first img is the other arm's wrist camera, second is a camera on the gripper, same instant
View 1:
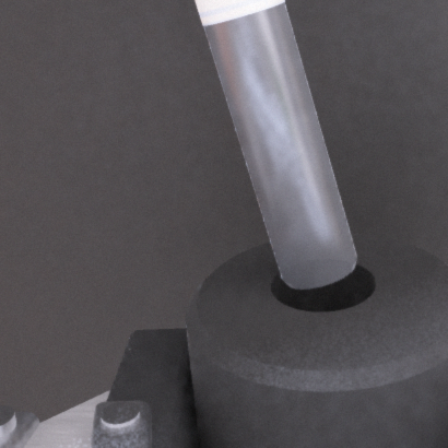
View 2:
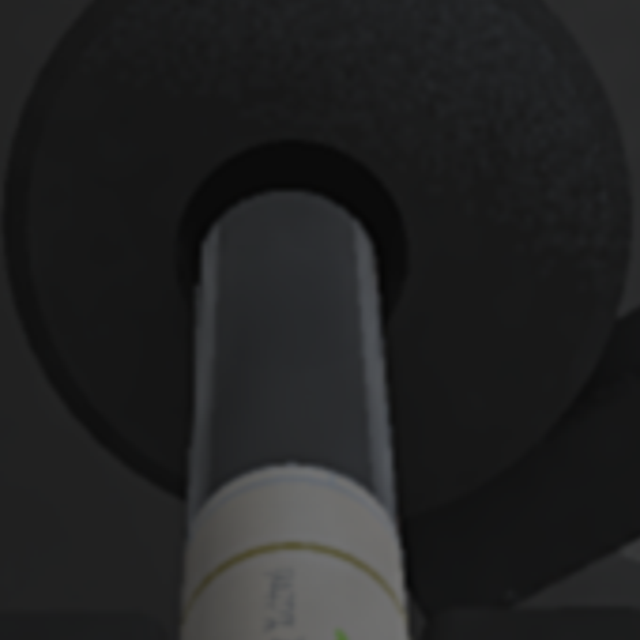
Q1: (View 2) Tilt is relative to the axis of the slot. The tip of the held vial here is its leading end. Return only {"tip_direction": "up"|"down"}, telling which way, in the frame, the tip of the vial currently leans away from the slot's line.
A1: {"tip_direction": "up"}

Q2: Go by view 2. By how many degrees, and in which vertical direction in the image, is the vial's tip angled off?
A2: 16° up

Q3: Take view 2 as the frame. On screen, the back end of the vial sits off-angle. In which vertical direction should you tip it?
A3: Up
